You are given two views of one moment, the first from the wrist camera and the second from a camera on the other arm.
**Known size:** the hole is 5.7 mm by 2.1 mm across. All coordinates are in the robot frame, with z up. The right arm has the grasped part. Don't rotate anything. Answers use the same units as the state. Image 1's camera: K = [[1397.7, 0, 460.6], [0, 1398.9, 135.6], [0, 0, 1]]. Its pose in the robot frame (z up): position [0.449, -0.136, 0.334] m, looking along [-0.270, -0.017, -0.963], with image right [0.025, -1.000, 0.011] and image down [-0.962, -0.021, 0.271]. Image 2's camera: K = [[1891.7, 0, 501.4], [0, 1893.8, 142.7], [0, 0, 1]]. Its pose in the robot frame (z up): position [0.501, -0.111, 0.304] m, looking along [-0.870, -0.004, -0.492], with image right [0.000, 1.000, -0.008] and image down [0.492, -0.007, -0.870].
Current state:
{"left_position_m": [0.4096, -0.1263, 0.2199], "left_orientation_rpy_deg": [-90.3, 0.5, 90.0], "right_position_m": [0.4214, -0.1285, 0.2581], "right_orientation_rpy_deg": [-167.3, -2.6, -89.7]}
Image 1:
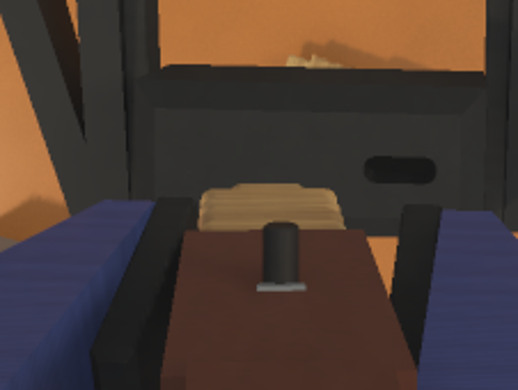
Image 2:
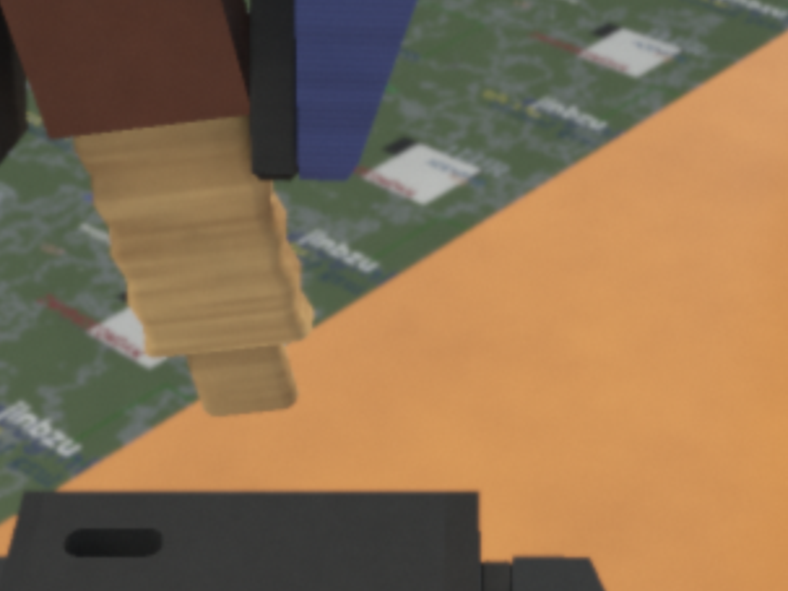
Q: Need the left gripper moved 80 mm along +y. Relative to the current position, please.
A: [0.0000, 0.0800, 0.0000]

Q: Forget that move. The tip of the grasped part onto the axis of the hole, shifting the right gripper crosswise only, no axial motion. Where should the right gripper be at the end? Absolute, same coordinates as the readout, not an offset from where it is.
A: [0.4215, -0.1373, 0.2582]

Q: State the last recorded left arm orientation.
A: [-90.3, 0.5, 90.0]
